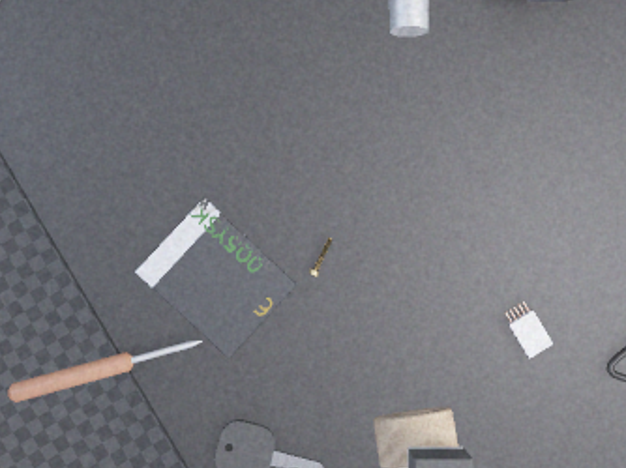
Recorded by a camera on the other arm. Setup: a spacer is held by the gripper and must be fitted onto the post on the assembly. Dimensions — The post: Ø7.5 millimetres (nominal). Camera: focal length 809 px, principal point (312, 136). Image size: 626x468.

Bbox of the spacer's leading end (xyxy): [373, 406, 451, 419]
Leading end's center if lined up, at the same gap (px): (416, 413)
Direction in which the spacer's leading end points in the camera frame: [-0.14, -0.95, 0.26]
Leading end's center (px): (412, 412)
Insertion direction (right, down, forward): [0.00, -0.99, 0.15]
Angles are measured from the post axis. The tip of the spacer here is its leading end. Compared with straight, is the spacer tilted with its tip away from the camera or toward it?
It's tilted with its tip away from the camera.
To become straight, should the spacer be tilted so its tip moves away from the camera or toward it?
It should be tilted so its tip moves toward the camera.
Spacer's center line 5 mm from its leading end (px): (416, 441)
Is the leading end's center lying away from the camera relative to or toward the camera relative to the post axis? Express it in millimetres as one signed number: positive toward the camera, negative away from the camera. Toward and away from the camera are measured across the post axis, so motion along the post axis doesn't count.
-1
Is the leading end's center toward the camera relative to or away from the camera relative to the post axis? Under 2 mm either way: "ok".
ok
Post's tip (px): (409, 31)
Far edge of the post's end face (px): (409, 36)
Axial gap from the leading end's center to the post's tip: 71 mm
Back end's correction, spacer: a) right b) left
b
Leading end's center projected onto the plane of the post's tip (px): (405, 32)
